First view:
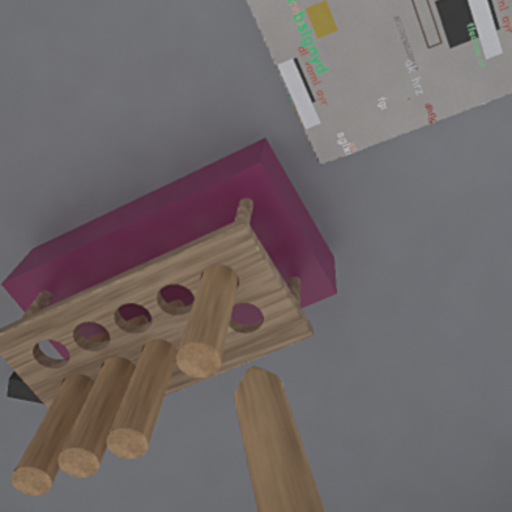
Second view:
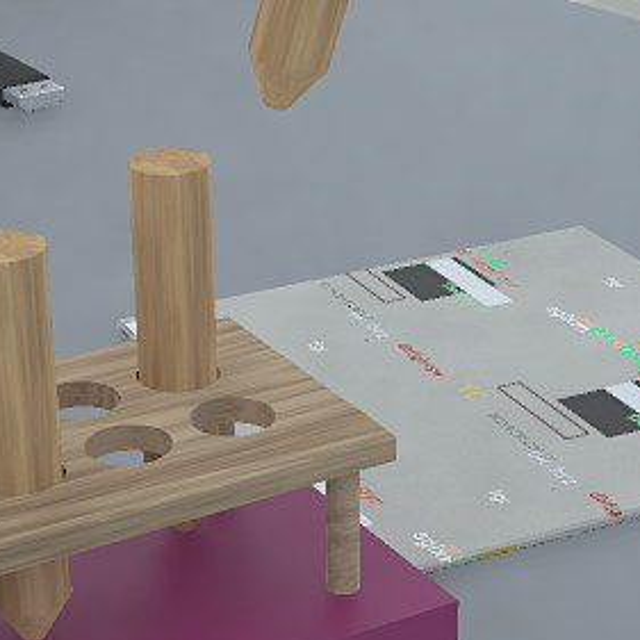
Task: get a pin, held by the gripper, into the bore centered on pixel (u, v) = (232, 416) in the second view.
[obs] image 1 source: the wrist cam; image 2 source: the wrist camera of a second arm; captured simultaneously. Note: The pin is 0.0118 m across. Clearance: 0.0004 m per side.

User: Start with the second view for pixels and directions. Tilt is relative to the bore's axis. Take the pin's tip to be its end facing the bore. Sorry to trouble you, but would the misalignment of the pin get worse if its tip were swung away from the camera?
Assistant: No
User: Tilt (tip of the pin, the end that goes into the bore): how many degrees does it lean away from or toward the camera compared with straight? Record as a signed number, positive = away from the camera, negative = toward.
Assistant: -5°
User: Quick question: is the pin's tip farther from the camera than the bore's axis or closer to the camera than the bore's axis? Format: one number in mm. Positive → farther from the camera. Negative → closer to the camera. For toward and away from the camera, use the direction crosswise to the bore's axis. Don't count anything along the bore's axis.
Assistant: 18.1
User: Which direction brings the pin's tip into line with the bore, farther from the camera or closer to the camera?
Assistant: closer
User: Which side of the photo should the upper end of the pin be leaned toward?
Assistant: The left.
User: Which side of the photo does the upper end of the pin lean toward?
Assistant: The right.
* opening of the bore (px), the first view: [244, 318]
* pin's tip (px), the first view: [253, 371]
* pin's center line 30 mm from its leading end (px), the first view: [281, 478]
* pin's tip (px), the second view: [274, 106]
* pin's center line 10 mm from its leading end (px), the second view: [293, 38]
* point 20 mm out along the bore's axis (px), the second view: [228, 288]
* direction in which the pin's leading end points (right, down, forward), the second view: [-0.28, 0.87, 0.41]
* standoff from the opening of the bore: 40.3 mm
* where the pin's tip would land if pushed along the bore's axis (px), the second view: [278, 362]
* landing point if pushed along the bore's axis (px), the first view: [266, 273]
